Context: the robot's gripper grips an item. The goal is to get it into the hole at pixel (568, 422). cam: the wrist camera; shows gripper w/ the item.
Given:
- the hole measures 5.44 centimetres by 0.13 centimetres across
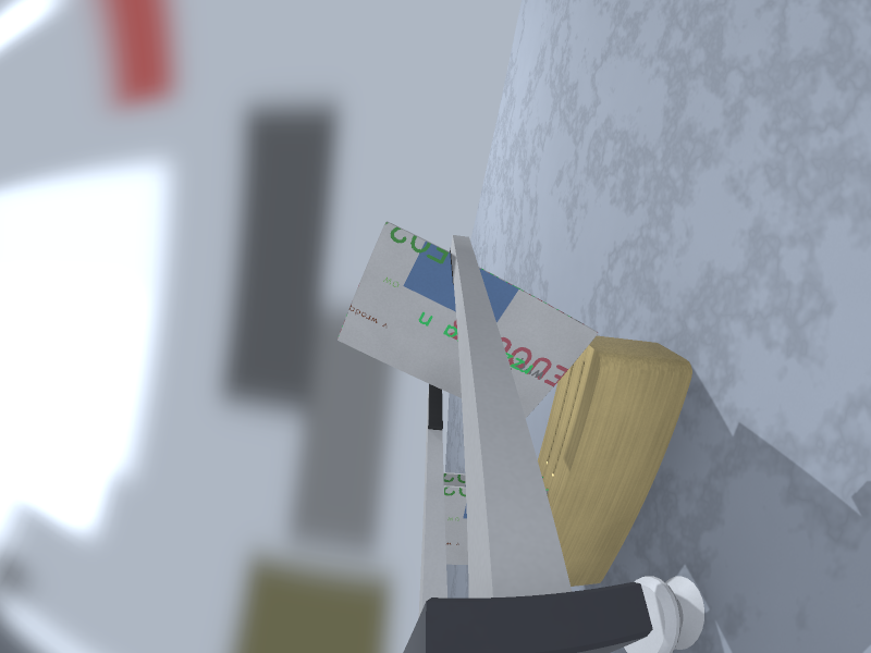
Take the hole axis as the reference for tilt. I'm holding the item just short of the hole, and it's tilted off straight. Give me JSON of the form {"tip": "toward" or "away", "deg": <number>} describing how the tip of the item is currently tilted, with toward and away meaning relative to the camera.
{"tip": "away", "deg": 8}

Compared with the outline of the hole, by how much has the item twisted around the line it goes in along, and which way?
Clockwise, 18°.

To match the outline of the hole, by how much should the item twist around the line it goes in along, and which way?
Anticlockwise, 18°.

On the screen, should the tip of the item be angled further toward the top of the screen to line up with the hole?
Yes

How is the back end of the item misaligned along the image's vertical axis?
Tilted up

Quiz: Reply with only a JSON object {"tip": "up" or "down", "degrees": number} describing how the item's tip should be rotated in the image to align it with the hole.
{"tip": "up", "degrees": 19}

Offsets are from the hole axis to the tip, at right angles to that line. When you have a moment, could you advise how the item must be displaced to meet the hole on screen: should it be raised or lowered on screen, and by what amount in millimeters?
Lowered, 16.3 mm

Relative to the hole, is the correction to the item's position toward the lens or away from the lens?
Away from the lens

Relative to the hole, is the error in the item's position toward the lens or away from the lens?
Toward the lens

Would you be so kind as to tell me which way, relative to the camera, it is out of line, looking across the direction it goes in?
Toward the camera
